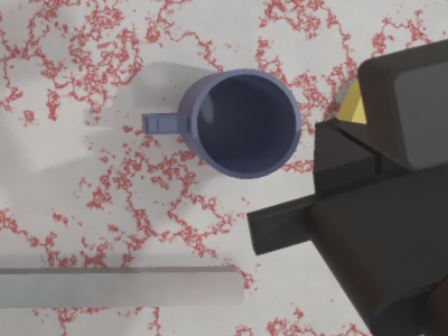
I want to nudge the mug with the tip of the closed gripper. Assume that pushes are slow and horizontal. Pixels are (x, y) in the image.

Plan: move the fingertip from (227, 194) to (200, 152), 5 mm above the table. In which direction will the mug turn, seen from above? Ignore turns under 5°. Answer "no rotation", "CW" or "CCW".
CW

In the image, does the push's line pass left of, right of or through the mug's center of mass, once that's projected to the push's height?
Left of it

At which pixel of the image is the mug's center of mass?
(222, 120)

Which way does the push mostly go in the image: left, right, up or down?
up
